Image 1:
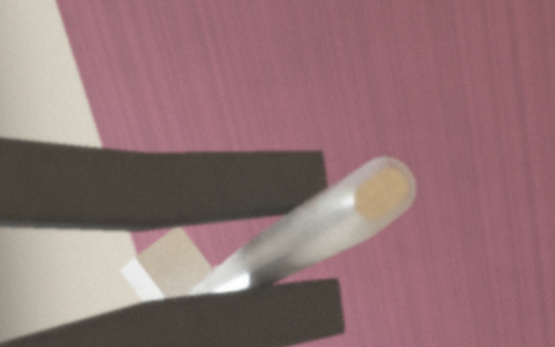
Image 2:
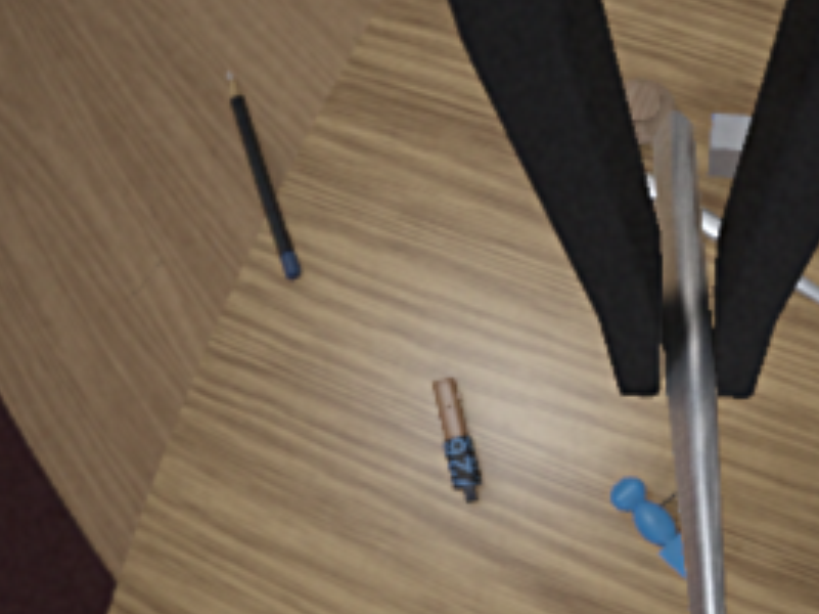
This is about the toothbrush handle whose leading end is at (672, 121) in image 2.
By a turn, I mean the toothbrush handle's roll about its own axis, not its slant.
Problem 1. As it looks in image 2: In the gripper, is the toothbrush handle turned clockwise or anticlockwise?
clockwise
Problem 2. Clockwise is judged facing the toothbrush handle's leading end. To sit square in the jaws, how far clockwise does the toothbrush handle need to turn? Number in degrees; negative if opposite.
30
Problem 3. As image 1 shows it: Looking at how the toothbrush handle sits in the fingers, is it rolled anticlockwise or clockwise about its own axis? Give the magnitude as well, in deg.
anticlockwise, 30 degrees
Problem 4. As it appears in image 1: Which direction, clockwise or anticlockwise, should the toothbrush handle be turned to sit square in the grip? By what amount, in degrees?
clockwise, 30 degrees
